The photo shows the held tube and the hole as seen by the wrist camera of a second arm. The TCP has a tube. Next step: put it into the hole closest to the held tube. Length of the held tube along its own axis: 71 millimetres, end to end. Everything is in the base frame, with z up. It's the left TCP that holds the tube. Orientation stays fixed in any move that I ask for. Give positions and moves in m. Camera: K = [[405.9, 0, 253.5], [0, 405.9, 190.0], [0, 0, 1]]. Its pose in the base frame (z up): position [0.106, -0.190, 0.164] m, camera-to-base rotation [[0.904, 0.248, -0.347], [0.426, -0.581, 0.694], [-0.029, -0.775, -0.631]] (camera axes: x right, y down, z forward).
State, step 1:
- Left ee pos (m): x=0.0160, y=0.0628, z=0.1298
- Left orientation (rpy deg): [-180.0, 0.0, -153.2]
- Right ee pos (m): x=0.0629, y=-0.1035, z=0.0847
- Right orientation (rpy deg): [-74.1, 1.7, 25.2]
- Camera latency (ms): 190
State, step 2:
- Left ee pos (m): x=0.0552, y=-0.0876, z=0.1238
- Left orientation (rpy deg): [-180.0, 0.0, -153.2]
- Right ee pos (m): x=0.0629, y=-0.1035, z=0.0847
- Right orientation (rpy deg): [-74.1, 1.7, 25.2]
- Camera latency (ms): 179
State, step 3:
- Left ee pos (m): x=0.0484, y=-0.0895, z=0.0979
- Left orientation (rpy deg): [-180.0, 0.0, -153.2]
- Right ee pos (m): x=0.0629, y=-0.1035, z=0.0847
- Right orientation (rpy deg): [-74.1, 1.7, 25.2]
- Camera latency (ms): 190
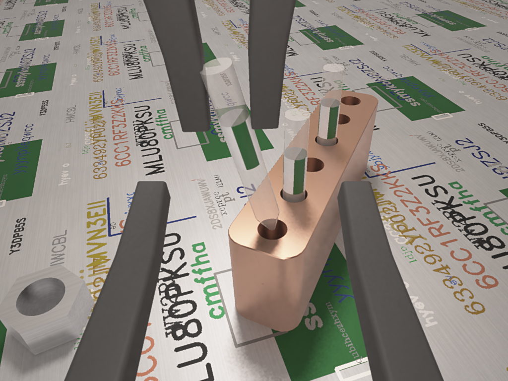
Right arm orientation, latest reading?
[-74.1, 1.7, 25.2]
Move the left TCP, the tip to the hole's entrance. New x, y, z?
x=0.0484, y=-0.0895, z=0.0975
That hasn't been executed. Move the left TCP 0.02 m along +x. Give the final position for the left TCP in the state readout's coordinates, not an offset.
x=0.0684, y=-0.0895, z=0.0979
